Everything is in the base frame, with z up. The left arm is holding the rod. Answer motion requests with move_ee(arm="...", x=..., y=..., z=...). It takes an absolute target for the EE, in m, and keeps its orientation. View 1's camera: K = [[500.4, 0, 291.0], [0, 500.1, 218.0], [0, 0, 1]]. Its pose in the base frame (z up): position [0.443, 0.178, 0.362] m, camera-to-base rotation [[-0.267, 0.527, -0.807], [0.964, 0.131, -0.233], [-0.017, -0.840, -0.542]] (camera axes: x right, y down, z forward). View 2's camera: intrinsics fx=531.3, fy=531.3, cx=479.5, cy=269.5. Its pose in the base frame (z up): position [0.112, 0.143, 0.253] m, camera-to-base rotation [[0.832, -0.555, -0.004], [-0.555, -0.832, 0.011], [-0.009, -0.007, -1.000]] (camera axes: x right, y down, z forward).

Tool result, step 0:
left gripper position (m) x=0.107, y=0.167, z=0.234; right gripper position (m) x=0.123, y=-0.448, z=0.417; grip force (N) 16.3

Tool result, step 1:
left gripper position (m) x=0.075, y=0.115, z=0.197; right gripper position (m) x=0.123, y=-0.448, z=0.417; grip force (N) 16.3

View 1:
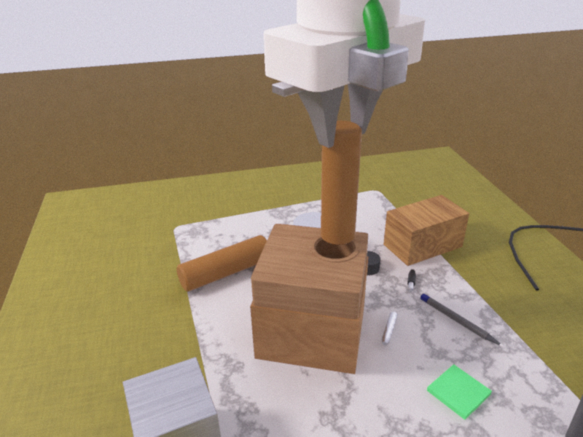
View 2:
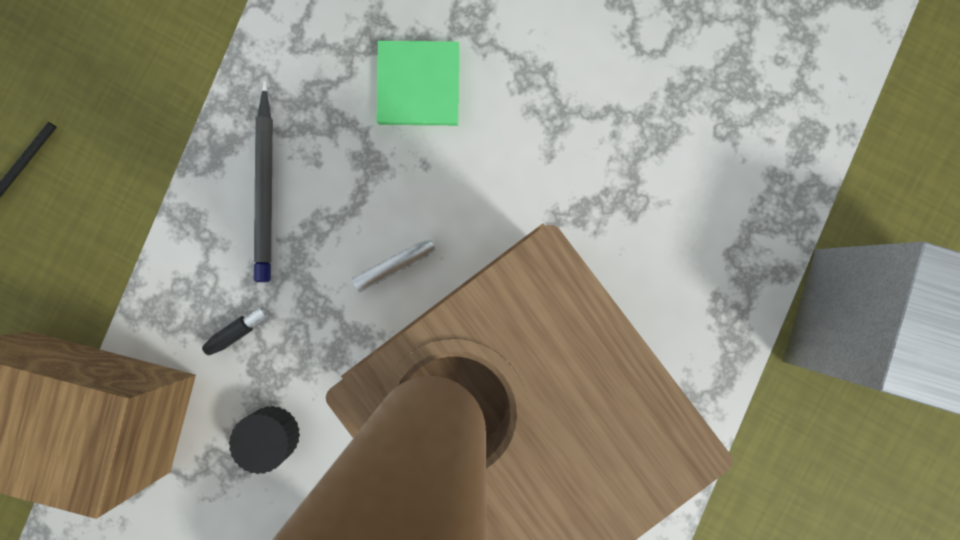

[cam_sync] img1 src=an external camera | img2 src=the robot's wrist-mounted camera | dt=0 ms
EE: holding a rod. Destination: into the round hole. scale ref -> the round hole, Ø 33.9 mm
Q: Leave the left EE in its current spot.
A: move_ee(arm="left", x=0.075, y=0.115, z=0.197)
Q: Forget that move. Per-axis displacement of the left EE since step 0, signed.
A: x=-0.032, y=-0.052, z=-0.037
